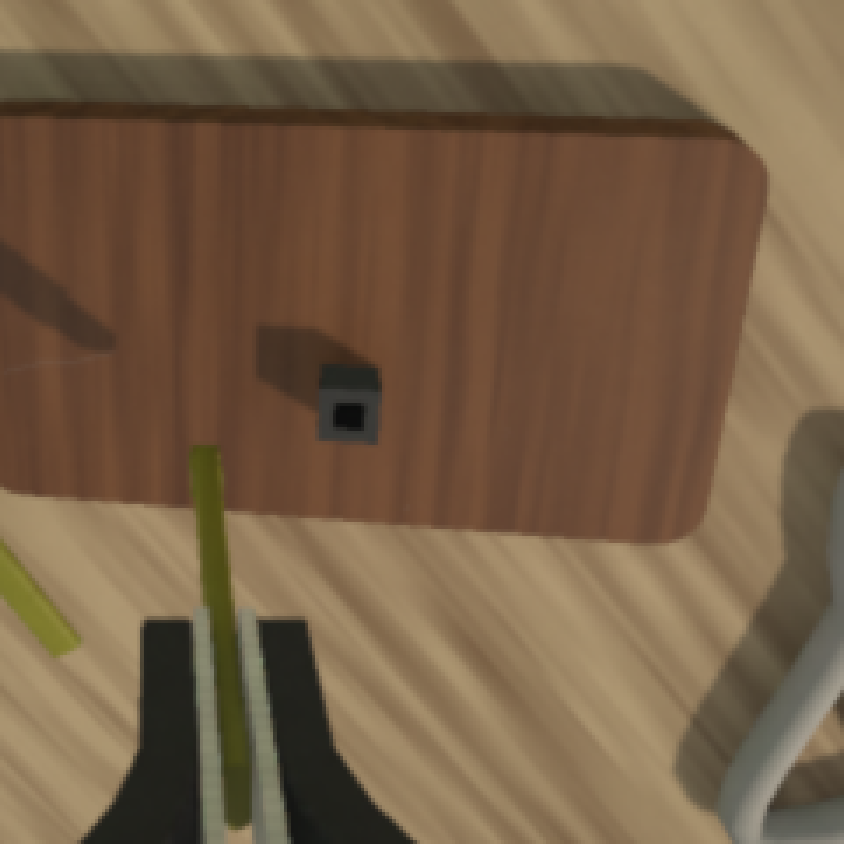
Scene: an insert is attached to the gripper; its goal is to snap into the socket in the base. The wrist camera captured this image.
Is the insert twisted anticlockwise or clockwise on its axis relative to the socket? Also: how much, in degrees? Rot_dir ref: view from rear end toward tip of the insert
Unclear from this view: probably between 16.0° clockwise and 17.0° anticlockwise. A closer look or another angle would help.
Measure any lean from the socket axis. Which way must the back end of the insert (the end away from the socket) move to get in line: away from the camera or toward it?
Away from the camera
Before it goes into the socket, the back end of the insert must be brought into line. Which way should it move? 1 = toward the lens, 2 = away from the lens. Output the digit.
2
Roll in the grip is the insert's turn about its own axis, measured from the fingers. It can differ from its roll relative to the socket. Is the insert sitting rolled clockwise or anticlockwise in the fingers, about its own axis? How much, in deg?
Hard to tell from this view: probably between 28.0° clockwise and 5.0° anticlockwise. A closer look or another angle would help.
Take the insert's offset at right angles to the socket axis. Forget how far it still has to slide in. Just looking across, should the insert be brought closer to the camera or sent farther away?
closer
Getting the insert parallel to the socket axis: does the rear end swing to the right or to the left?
Left
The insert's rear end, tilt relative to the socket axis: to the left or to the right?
Right
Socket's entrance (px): (349, 416)
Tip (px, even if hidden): (204, 455)
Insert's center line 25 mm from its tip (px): (213, 559)
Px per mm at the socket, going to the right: 8.2
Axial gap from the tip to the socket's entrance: 4.7 mm
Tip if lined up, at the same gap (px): (349, 437)
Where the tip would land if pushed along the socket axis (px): (208, 434)
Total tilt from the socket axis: 12.0°
